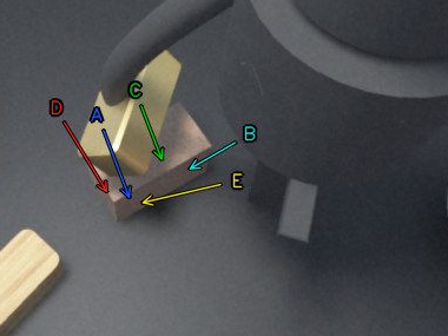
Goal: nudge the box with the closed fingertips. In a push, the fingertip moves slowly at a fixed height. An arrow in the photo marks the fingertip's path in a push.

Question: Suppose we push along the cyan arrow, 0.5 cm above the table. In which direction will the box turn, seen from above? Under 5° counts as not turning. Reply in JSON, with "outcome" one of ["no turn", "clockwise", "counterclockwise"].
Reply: {"outcome": "clockwise"}
